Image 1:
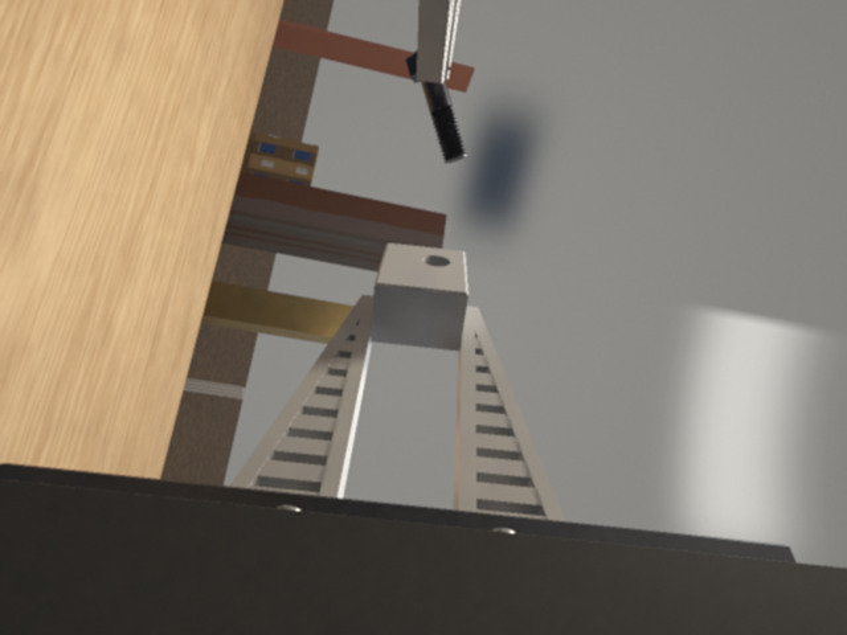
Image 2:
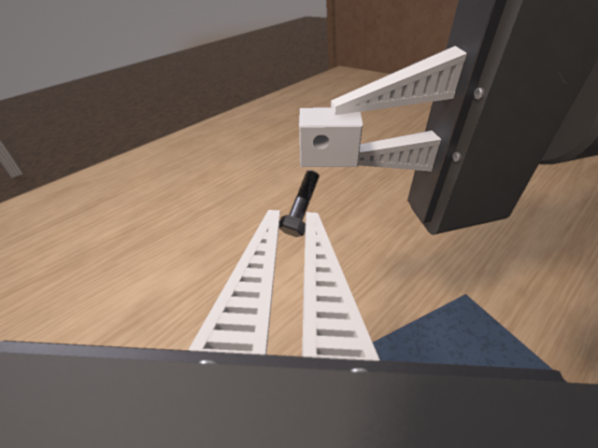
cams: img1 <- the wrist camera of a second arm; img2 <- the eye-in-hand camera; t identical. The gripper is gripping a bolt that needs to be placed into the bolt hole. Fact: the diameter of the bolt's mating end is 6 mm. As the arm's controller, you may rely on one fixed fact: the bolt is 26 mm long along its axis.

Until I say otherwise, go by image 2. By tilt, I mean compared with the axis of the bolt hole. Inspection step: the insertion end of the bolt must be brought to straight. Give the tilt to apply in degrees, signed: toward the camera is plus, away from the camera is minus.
-25°
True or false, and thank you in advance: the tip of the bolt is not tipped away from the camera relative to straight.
True
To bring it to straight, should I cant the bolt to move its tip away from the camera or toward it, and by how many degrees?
Tip away from the camera, 25°
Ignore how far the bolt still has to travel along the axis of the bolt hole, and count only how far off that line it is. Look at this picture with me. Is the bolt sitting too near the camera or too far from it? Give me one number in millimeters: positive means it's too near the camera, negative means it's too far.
+1.9 mm
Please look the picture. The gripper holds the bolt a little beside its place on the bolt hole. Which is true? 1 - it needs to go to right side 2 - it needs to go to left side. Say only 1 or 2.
1
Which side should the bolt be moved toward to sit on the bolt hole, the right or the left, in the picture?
right
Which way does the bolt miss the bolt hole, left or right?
left
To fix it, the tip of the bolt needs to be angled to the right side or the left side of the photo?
It needs to be angled to the left side.
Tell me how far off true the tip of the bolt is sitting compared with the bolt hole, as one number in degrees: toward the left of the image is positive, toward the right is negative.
-20°
